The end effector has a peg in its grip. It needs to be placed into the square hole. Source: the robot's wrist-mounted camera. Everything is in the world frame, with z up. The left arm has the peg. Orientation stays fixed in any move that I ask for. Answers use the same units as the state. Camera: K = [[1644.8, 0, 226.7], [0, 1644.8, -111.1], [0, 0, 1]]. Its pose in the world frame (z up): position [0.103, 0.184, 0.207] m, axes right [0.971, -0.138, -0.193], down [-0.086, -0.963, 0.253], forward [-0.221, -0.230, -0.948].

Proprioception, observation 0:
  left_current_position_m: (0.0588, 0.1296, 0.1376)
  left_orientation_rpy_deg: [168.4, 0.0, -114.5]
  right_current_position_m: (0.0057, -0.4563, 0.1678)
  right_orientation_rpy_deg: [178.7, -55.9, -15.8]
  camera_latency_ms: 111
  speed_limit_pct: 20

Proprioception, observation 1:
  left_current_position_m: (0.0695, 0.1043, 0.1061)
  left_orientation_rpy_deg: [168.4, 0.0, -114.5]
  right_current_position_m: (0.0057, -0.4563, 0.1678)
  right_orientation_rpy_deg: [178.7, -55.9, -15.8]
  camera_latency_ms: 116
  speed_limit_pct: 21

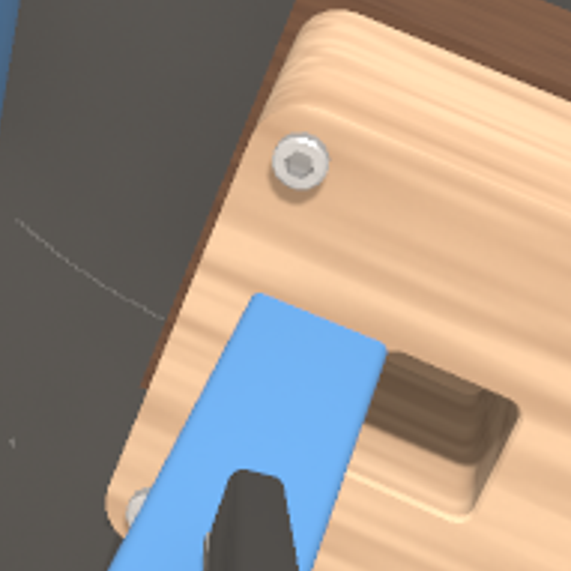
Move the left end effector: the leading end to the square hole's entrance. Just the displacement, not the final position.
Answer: (0.0086, -0.0168, -0.0161)
